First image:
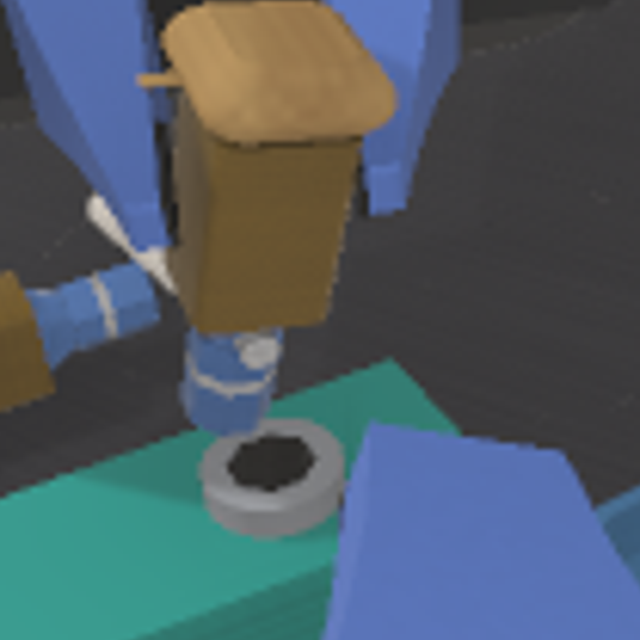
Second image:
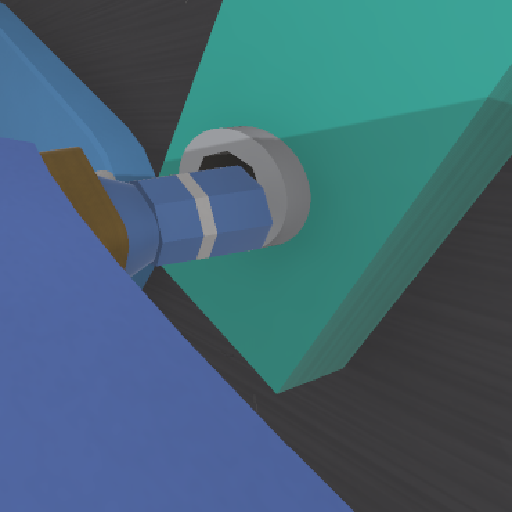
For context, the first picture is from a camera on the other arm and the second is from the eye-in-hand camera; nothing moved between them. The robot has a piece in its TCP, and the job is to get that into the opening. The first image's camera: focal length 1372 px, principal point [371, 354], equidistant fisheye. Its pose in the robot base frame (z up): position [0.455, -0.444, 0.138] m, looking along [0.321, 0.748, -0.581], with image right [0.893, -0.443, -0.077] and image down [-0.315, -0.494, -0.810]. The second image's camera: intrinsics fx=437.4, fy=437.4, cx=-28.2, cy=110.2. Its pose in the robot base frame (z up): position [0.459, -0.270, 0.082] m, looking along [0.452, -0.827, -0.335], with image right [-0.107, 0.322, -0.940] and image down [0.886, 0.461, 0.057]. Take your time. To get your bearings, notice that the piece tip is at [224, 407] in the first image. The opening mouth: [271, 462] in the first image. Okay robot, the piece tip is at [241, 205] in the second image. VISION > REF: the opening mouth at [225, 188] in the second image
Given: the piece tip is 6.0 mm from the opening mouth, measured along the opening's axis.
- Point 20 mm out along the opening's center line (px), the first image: [252, 340]
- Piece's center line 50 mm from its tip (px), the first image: [275, 85]
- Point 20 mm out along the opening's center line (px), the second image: [122, 204]
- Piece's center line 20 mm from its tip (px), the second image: [103, 227]
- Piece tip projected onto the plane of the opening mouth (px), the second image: [272, 200]
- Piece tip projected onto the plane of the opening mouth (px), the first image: [230, 442]
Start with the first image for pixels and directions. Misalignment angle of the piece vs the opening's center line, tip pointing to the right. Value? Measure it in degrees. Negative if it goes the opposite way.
-14
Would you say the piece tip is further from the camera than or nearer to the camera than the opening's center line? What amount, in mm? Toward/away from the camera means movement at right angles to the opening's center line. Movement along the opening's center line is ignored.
Further, 5.7 mm
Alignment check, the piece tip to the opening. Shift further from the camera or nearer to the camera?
Nearer
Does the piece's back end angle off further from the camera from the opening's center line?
No
